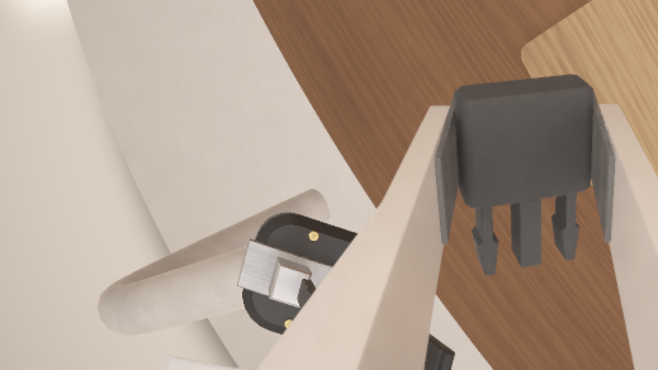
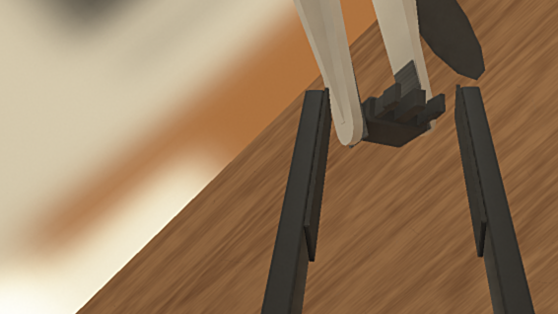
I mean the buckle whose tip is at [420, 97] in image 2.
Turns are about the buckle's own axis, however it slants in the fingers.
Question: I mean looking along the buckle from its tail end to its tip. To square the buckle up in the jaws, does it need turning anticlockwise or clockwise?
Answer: clockwise

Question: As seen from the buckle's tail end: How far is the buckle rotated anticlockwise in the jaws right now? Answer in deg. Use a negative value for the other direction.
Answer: 17

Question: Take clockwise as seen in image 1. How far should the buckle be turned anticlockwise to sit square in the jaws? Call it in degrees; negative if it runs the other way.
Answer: -17

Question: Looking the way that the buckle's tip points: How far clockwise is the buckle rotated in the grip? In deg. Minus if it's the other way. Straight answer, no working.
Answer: -17
